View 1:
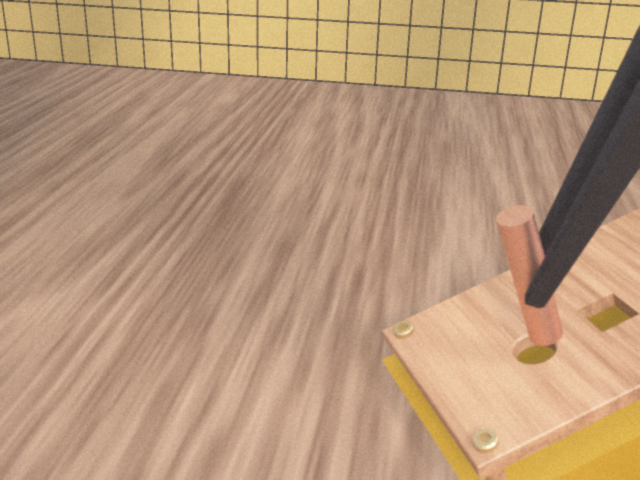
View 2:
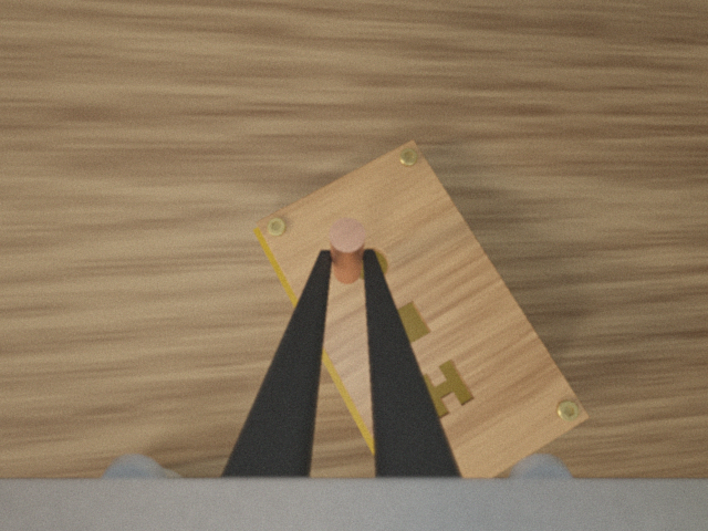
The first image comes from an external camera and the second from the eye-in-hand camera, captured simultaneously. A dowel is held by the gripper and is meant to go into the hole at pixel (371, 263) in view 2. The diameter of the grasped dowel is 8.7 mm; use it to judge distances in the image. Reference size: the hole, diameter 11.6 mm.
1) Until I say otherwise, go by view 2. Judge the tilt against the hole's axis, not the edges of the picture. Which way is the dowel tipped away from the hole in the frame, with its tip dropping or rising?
dropping
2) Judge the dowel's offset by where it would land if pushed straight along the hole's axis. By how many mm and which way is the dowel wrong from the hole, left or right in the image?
8.0 mm left
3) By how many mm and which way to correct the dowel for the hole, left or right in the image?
8.0 mm right
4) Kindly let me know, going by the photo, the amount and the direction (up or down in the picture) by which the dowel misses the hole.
Down, 4.7 mm
